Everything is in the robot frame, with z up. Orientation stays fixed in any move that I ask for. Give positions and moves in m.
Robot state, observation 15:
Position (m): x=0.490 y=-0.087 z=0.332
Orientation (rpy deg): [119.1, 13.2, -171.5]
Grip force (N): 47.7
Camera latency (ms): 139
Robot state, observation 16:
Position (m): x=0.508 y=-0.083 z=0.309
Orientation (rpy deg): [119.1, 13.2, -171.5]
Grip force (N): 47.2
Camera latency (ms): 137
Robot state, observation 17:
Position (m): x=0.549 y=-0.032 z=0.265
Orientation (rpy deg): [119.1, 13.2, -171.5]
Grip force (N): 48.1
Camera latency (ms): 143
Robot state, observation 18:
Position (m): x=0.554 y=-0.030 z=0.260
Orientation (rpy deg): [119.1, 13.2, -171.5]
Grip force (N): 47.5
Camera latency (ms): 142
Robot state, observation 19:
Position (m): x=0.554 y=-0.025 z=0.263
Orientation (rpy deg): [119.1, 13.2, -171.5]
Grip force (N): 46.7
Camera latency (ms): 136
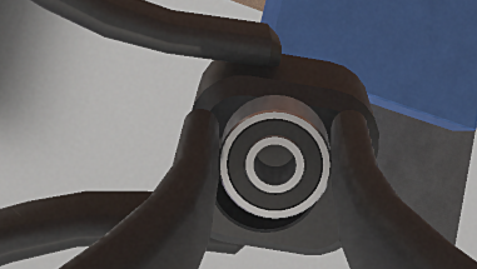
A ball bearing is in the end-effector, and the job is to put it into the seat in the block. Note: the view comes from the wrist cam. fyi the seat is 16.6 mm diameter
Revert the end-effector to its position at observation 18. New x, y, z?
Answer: x=0.554 y=-0.030 z=0.260
